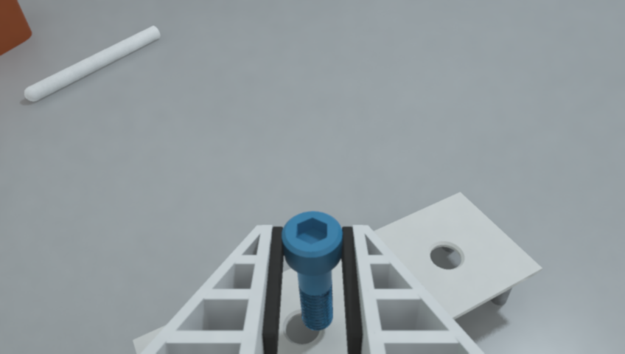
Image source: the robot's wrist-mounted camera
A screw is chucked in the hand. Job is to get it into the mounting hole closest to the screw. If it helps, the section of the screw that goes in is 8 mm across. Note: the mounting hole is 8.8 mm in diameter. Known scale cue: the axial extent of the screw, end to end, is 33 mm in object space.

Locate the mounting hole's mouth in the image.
[302, 326]
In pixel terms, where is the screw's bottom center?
[317, 317]
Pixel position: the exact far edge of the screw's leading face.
[316, 303]
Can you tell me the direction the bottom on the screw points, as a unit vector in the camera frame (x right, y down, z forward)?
[0.04, 0.73, 0.68]
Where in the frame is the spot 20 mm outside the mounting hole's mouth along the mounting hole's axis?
[298, 280]
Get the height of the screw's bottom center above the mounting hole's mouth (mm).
3.9
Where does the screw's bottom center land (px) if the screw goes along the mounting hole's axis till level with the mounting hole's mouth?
[318, 325]
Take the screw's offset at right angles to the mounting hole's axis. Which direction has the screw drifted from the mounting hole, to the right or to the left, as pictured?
It has drifted to the right.
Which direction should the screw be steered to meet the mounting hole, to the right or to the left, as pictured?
It should be steered to the left.
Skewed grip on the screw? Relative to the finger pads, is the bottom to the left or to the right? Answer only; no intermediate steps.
Right
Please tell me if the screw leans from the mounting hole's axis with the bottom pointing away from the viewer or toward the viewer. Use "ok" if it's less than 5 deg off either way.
ok
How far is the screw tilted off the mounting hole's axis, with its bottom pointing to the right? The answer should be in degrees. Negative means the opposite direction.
0
